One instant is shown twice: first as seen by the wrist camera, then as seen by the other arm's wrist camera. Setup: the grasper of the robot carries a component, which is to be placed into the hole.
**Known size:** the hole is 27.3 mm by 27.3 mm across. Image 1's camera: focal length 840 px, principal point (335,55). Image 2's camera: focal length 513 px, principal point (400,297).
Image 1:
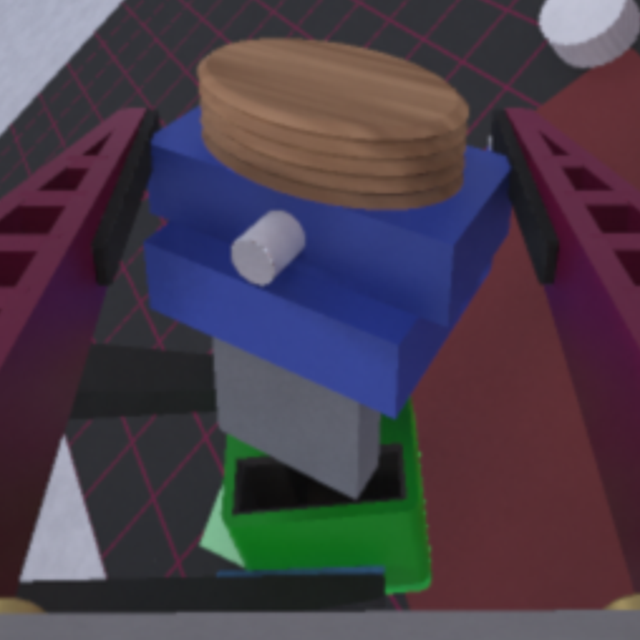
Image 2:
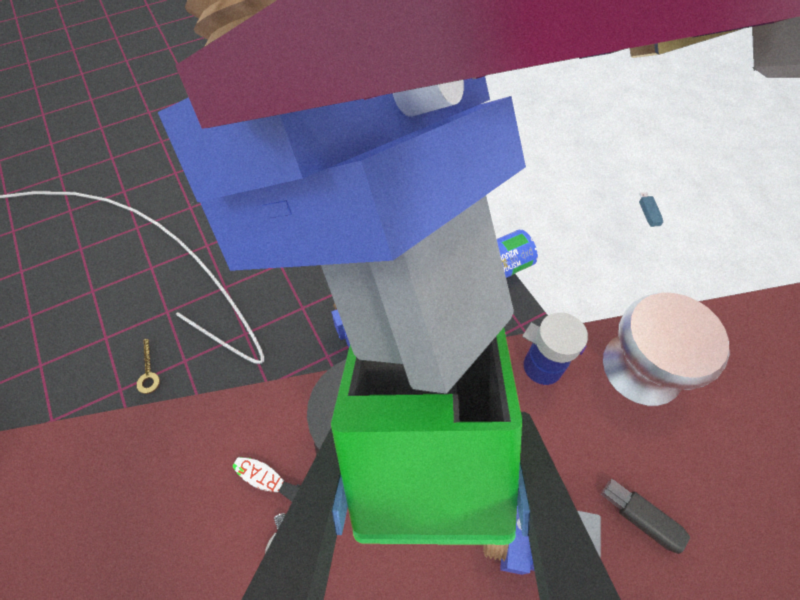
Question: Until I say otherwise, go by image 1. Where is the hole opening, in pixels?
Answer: (318,423)
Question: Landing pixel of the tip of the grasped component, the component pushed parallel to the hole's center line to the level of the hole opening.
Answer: (329,421)
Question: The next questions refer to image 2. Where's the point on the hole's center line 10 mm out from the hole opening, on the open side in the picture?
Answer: (423,327)
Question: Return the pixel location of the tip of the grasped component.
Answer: (424,348)
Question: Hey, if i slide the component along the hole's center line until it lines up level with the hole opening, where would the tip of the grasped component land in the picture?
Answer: (425,362)
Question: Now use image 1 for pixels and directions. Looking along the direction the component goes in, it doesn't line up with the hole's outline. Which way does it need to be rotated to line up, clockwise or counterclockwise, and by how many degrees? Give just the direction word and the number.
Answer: counterclockwise 31
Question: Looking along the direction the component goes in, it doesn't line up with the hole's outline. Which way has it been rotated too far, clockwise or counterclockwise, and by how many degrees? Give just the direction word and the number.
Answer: clockwise 31
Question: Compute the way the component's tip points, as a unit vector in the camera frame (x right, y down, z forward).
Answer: [0.00, 0.91, 0.41]
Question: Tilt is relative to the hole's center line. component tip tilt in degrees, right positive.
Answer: -11
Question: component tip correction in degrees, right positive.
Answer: 11
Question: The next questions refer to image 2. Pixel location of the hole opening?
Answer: (426,369)
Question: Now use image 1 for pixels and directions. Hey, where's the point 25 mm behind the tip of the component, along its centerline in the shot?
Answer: (326,299)
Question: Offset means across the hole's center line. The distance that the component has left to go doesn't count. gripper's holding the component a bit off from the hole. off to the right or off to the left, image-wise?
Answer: to the right
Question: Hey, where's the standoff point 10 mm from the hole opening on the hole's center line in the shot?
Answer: (309,393)
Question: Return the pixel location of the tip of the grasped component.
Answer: (326,411)
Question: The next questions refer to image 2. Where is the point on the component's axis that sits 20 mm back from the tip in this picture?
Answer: (395,254)
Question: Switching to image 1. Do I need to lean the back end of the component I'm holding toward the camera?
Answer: Yes.
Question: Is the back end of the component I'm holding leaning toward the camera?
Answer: No.
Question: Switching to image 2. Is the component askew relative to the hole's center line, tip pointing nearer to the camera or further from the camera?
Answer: nearer
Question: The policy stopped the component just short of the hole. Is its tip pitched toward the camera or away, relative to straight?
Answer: Its tip is pitched toward the camera.
